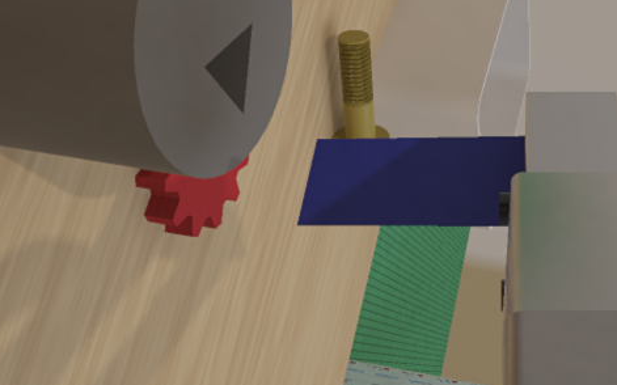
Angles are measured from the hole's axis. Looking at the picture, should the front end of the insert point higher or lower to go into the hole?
higher
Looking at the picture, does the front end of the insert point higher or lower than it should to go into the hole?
lower
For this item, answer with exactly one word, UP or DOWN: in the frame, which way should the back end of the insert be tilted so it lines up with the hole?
DOWN
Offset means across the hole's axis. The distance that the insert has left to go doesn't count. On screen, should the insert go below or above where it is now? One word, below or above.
above
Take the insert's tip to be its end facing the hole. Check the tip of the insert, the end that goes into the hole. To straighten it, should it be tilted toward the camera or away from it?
Toward the camera
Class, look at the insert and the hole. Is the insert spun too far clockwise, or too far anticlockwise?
anticlockwise
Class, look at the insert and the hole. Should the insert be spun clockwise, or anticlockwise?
clockwise
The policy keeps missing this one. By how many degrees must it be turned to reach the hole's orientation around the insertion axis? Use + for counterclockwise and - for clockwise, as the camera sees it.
-25°
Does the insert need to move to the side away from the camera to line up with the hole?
Yes
